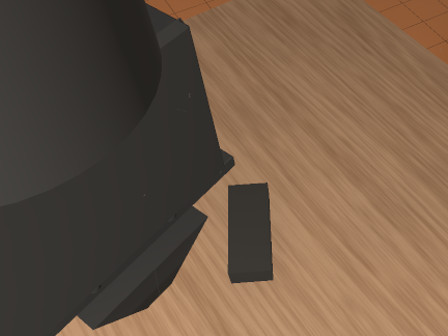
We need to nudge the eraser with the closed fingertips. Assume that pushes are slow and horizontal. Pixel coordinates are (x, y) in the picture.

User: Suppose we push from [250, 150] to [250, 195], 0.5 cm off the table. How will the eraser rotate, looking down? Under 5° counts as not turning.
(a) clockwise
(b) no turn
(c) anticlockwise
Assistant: b

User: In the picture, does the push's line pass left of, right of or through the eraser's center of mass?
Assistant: Through it

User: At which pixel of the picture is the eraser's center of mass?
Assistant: [250, 231]
